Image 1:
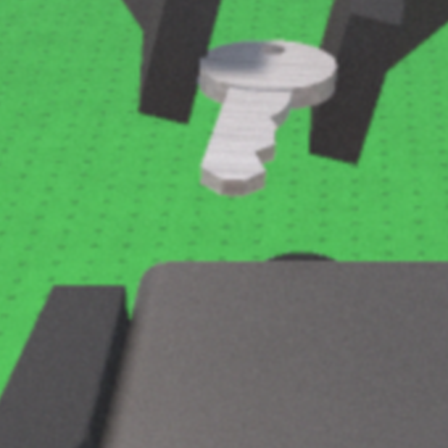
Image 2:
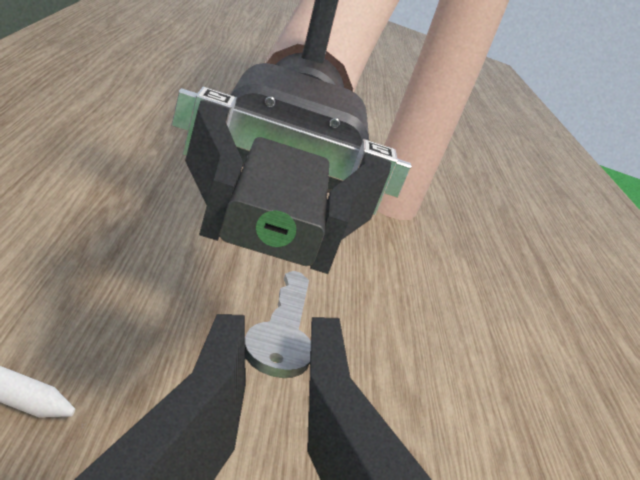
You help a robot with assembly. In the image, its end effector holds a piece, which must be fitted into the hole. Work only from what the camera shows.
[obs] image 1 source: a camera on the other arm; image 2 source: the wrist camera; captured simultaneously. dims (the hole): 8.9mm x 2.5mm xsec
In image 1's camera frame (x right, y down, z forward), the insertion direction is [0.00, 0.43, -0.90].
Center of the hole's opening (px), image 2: (276, 228)
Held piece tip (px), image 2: (296, 274)
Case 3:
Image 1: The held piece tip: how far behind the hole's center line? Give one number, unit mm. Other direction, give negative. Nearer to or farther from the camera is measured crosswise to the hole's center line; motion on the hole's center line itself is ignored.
+1
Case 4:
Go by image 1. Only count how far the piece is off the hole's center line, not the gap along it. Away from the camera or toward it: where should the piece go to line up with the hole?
Toward it
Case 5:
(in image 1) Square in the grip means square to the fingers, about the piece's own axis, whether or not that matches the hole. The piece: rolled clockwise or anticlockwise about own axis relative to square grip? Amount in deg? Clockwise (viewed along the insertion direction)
Clockwise, 13 degrees
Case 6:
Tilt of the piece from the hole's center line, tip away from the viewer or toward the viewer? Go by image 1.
Toward
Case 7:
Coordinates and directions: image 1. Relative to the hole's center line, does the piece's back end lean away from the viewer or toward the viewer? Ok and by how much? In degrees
Away, 3 degrees
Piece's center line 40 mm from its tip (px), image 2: (277, 352)
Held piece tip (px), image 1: (232, 187)
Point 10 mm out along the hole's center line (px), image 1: (306, 261)
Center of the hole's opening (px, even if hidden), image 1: (302, 310)
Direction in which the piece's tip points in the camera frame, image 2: [0.10, -0.49, 0.86]
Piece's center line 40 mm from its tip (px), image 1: (268, 70)
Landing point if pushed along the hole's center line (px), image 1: (211, 311)
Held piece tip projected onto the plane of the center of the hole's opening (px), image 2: (301, 237)
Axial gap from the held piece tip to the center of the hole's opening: 28 mm
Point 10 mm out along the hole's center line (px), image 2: (273, 241)
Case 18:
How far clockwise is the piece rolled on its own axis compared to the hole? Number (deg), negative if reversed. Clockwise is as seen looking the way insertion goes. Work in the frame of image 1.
-3
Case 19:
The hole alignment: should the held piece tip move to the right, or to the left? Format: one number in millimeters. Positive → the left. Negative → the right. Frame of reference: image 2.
+10
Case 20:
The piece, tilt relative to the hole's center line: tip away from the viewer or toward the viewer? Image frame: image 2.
Toward
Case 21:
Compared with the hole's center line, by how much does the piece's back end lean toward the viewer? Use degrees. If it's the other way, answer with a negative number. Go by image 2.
-4
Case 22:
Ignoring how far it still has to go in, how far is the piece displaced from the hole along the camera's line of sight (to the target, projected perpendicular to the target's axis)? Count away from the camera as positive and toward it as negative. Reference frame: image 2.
+1 mm
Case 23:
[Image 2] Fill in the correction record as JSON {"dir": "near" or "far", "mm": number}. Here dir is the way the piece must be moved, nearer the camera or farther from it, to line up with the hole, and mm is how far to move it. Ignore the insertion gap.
{"dir": "near", "mm": 1}
